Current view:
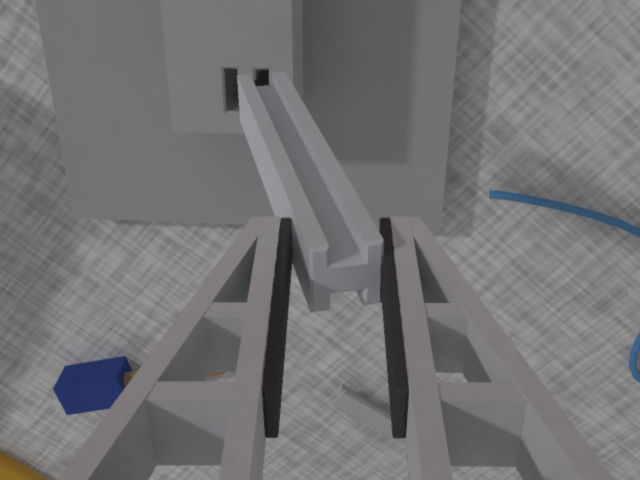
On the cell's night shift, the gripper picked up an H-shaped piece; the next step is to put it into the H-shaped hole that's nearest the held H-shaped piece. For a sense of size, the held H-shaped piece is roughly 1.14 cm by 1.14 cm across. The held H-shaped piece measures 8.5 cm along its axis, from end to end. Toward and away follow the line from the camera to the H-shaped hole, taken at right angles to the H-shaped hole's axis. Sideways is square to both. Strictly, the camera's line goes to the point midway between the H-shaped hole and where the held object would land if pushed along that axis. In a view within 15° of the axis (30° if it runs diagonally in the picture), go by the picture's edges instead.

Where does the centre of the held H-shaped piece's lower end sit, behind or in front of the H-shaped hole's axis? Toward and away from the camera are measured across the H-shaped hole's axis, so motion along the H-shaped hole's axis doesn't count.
In front
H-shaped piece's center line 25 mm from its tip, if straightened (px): (246, 137)
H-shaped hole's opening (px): (247, 91)
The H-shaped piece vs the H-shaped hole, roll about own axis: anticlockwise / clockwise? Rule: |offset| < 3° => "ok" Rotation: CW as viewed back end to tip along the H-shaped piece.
ok
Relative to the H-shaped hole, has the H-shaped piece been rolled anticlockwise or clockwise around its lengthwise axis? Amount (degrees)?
1° anticlockwise
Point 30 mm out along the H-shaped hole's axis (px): (228, 135)
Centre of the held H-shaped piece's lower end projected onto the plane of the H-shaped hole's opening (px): (273, 66)
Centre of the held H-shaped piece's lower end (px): (262, 95)
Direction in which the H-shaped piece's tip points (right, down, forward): [-0.22, -0.48, 0.85]
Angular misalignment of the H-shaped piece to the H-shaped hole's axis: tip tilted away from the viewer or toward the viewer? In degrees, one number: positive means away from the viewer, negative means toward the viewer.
8
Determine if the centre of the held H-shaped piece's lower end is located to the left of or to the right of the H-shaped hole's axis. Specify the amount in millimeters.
4 mm right
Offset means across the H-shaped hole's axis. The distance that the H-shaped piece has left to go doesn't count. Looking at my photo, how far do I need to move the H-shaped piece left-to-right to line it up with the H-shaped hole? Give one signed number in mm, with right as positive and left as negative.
-4 mm
